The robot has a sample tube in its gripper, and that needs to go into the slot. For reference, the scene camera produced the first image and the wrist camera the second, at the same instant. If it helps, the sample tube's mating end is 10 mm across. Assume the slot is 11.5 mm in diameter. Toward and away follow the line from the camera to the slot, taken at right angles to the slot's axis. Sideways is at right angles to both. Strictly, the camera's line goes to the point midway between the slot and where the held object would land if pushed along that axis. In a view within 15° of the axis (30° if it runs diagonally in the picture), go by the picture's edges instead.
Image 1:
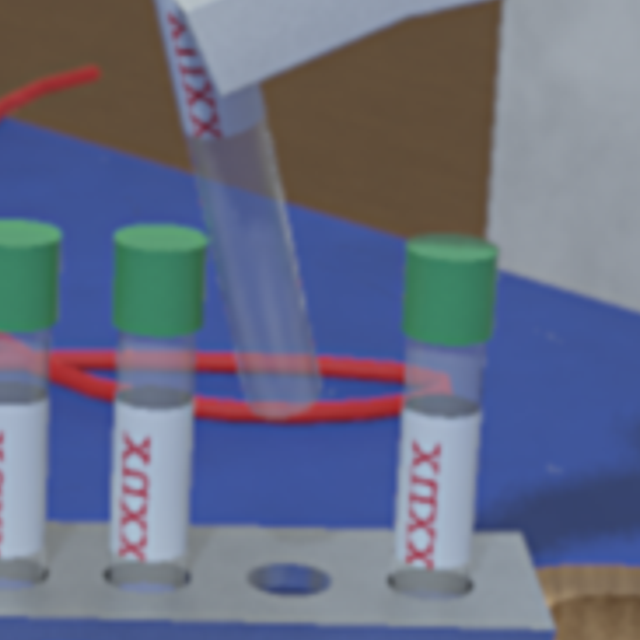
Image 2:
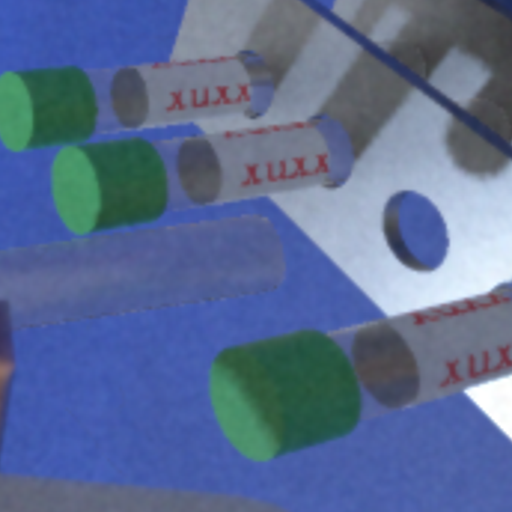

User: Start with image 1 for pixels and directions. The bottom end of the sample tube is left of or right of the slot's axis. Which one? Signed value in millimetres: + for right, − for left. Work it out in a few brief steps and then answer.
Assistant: Tip at x=284, y=398, slot at x=289, y=579
Gap along the axis ≈ 25.1 mm
Pushed straight in, it lands at x=275, y=580
Its miss has a component of 13.9 px left
Scale that way ≈ 7.63 px/mm
Offset = 13.9 / 7.63 = 1.8 mm
Final answer: -1.8

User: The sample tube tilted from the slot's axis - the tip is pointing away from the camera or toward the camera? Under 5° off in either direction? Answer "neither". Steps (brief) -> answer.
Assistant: If it were straight, the sample tube would be seen about 71° from end-on
It's seen about 59° from end-on
Its rear end leans 71 - 59 = 12° toward the camera, so its tip points away from the camera
Final answer: away

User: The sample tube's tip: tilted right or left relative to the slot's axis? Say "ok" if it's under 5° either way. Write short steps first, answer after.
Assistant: Tip at x=284, y=398
30 mm back along its center line: x=240, y=196
If it were straight, that would be at x=296, y=173
The difference has a component of 54.0 px left
At about 7.97 px/mm, that's 54.0 / 7.97 = 6.8 mm
Its rear end leans asin(6.8 / 30) = 13° that way, so its tip points right
Final answer: right
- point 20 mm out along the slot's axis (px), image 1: x=297, y=435
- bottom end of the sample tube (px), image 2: x=269, y=251
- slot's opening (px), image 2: x=414, y=231
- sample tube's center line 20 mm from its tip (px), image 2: x=125, y=272
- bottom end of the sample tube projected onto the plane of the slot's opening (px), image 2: x=403, y=224

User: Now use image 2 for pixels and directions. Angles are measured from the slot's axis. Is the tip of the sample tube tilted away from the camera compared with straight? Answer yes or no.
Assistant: no

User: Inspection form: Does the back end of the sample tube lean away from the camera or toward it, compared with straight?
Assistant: The back end leans 18° away from the camera.
